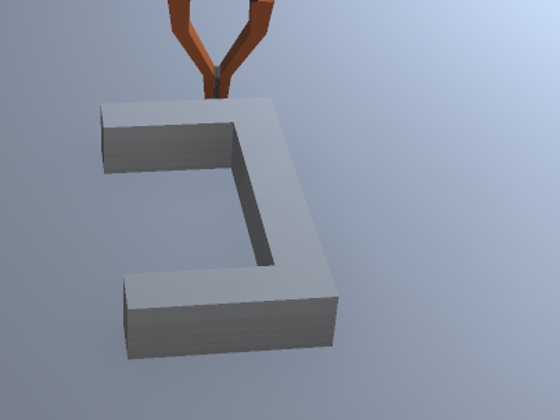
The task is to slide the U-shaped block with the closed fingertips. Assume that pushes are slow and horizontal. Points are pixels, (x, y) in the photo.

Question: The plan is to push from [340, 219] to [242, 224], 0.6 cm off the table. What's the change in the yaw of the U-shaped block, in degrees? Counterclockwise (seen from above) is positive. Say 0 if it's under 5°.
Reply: 0
